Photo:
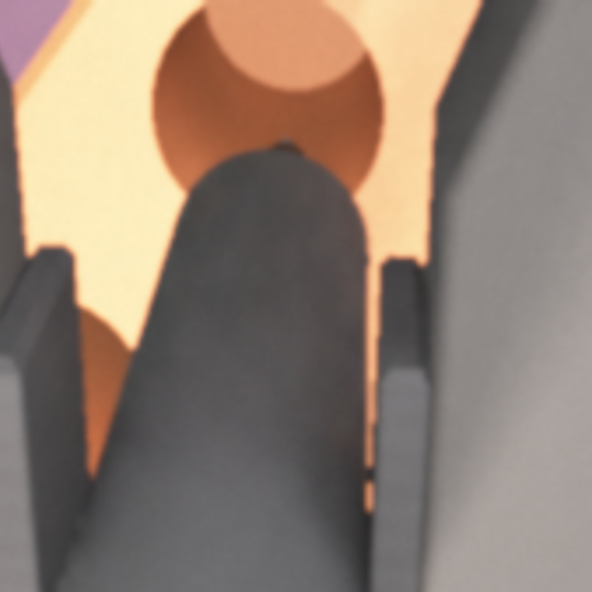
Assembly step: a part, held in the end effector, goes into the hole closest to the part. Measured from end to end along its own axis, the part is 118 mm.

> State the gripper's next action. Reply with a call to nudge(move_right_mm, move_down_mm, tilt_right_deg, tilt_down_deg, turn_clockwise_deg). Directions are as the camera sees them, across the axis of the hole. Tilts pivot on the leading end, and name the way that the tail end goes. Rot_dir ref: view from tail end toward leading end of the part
nudge(-1.5, -1.2, 0, 0, 0)
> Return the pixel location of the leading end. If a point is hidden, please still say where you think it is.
[287, 147]
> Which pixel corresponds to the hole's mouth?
[267, 114]
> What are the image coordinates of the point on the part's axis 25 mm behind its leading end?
[268, 270]
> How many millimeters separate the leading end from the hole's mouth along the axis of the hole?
Unclear from nearly end-on: about 0 to 8 mm. A look from the side would help.
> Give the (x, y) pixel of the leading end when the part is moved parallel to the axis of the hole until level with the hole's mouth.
[290, 132]
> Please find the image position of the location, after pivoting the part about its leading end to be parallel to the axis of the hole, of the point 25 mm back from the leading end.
[266, 270]
